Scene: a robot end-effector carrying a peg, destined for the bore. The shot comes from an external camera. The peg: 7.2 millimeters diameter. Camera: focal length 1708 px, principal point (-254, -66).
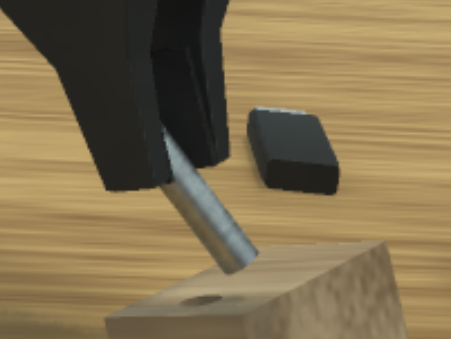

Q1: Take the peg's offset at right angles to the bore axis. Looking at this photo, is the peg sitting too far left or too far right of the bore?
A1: It's sitting too far right.

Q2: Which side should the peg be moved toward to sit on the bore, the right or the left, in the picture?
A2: left

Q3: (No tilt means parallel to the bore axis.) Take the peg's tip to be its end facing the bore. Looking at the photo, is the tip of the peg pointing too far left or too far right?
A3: It's pointing too far right.

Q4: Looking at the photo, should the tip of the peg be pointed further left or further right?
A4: It should be pointed further left.

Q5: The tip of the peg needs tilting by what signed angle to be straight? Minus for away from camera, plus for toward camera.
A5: +6.0°

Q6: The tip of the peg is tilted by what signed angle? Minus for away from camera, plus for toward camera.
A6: -6.0°

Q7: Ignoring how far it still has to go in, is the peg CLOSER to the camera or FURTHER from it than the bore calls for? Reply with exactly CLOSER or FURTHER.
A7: CLOSER
